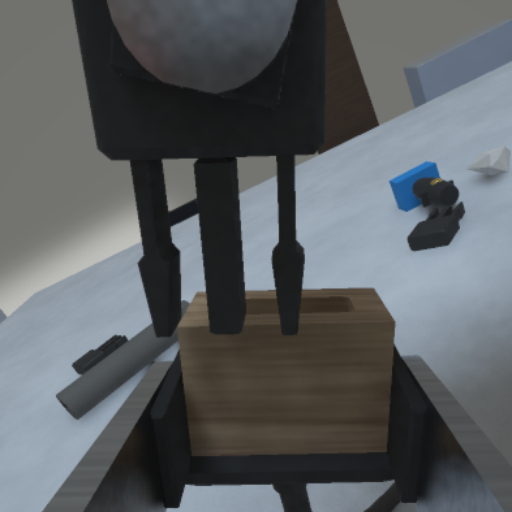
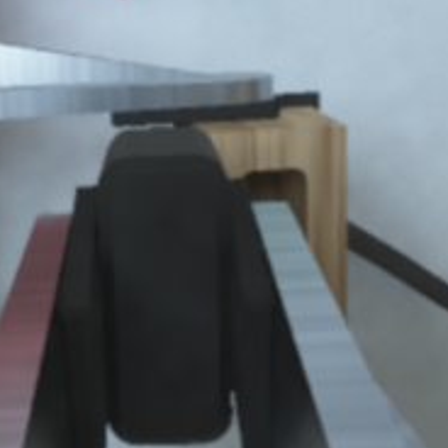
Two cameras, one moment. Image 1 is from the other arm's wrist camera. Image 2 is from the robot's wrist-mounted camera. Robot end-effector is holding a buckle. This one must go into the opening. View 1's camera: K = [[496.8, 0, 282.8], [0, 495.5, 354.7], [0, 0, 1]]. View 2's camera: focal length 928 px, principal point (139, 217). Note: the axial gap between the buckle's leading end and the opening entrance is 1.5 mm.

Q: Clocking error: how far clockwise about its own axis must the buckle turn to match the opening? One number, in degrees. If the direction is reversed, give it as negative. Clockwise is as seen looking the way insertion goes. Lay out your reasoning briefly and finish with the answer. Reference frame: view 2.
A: Across its leading end, its midline runs from (132, 204) to (190, 203)
Matched to the opening, that would run from (132, 205) to (190, 202)
So it's rolled about 1° clockwise
=> -1
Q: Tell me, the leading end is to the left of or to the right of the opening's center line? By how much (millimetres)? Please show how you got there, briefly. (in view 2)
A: Leading end at (161, 203), opening at (275, 251)
Gap along the axis ≈ 1.5 mm
Pushed straight in, it lands at (160, 200)
Its miss has a component of 115.7 px to the left
Scale that way ≈ 9.29 px/mm
Offset = 115.7 / 9.29 = 12.5 mm
=> 12.5 mm left
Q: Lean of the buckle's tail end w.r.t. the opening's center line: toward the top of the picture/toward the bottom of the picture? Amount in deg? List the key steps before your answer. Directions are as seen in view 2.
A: Leading end at (161, 203)
30 mm back along its center line: (165, 288)
If it were straight, that would be at (179, 289)
The difference has a component of 0.7 px toward the top of the picture
At about 13.03 px/mm, that's 0.7 / 13.03 = 0.1 mm
Its tail end leans asin(0.1 / 30) = 0° that way
=> 0 deg
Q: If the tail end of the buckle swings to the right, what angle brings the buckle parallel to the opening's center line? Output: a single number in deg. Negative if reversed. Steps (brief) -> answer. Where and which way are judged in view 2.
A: Leading end at (161, 203)
30 mm back along its center line: (165, 288)
If it were straight, that would be at (179, 289)
The difference has a component of 13.7 px to the left
At about 13.6 px/mm, that's 13.7 / 13.6 = 1.0 mm
Its tail end leans asin(1.0 / 30) = 2° that way, so its leading end points to the right
=> 2
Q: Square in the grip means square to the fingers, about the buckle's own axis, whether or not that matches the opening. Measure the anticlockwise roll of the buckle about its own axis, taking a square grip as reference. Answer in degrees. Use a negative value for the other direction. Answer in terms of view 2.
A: -1
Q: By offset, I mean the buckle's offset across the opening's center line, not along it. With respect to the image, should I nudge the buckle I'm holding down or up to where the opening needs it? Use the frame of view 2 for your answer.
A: down
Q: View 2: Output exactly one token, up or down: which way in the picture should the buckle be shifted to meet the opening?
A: down
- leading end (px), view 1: (229, 325)
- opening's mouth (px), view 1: (285, 305)
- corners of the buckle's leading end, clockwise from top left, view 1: (167, 317), (297, 315), (297, 334), (155, 337)
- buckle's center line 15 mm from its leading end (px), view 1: (218, 186)
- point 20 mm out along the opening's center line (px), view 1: (281, 146)
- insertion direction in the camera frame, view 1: [0.02, 0.92, 0.39]
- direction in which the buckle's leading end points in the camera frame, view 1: [0.03, 0.91, 0.42]
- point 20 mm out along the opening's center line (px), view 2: (313, 311)
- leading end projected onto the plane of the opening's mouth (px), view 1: (230, 338)
